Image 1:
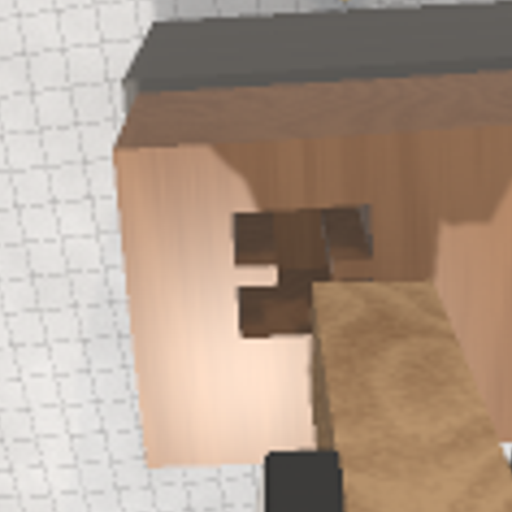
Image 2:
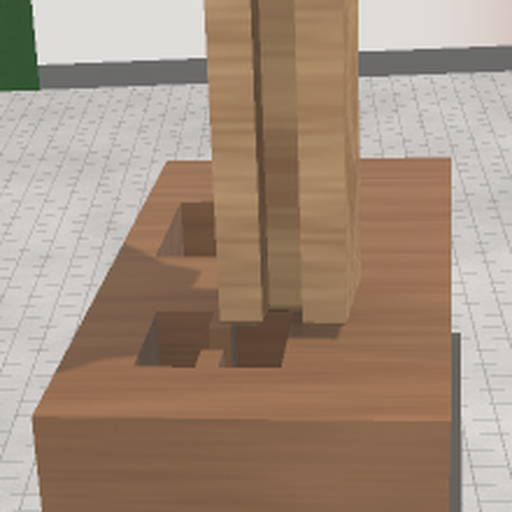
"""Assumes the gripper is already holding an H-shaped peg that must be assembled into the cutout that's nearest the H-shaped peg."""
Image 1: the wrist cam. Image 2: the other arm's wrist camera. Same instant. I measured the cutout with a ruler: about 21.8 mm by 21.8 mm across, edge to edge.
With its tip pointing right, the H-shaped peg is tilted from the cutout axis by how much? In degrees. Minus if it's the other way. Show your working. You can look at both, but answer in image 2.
Tip at (292, 305)
30 mm back along its center line: (286, 113)
If it were straight, that would be at (287, 113)
The difference has a component of 0.6 px left
At about 6.83 px/mm, that's 0.6 / 6.83 = 0.1 mm
Its tail end leans asin(0.1 / 30) = 0° that way
=> 0
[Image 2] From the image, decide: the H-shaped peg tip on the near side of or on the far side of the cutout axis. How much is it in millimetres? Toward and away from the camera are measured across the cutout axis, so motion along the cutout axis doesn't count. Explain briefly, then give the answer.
Image 2: tip at (292, 305), cutout at (216, 338)
Image 1: tip at (369, 333), cutout at (304, 273)
Let g be the gap along the axis, d the offset away from image 2's camera, and s the offset to the right in image 2
s ≈ 11.8 mm
In image 2 it looks 4.5 mm out along the axis: 0.93 g + 0.38 d - 0.01 s = 4.5
In image 1 it looks 9.1 mm across the axis (right is positive): 1.0 d + 0.04 s = 9.1
Solving: g = 1.4 mm, d = 8.6 mm
=> 8.6 mm to the far side
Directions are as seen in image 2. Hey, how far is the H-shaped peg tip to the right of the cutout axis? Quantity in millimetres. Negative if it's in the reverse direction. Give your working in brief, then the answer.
Tip at (292, 305), cutout at (216, 338)
Gap along the axis ≈ 1.5 mm
Pushed straight in, it lands at (292, 314)
Its miss has a component of 77.1 px right
Scale that way ≈ 6.51 px/mm
Offset = 77.1 / 6.51 = 11.8 mm
=> 11.8
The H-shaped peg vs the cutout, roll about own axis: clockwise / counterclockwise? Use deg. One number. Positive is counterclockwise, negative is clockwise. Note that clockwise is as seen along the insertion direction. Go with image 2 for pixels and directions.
-4
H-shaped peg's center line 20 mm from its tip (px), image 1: (384, 392)
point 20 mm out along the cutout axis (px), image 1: (311, 327)
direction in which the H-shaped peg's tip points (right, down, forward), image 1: [0.00, -0.18, 0.98]
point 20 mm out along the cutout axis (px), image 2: (209, 211)
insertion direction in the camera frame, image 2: [0.05, 0.88, 0.47]
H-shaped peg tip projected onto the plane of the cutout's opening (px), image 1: (368, 329)
